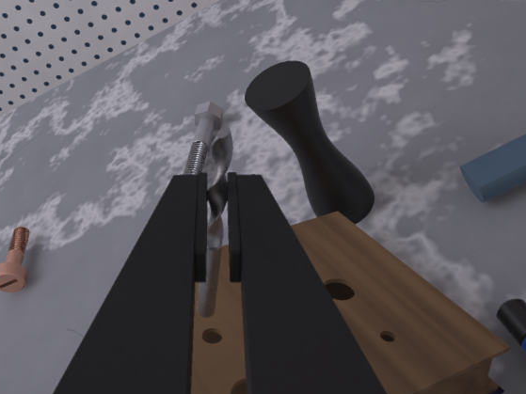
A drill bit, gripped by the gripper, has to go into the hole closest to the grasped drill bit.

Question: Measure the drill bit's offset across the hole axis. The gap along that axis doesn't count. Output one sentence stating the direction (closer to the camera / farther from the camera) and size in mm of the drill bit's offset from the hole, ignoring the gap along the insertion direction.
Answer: The drill bit is 1.0 mm farther from the camera.
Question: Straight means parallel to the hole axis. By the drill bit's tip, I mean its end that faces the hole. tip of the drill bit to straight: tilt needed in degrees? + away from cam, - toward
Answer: -9.2°
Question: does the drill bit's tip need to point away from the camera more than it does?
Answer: no
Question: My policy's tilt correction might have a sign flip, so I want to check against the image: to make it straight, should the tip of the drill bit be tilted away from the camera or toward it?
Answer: The tip should be tilted toward the camera.
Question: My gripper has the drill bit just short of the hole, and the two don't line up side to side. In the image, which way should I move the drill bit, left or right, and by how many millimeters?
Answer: Right, 1.8 mm
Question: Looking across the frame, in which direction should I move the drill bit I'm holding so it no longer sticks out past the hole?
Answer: To the right.
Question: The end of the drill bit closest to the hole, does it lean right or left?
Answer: It leans left.
